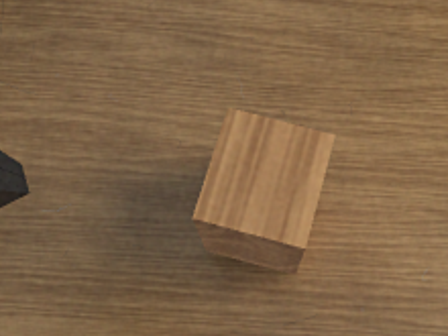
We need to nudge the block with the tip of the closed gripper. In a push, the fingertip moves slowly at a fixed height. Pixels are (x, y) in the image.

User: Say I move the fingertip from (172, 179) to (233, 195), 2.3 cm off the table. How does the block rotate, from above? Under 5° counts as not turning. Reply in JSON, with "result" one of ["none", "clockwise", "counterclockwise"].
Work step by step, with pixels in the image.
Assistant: In the image, it goes mostly right.
The center of mass is at (264, 198). Projected to the push's height, it's at (264, 204).
The push's line passes through the center of mass.
Pushing right, through the center of mass, slides it with almost no turn.
Answer: {"result": "none"}
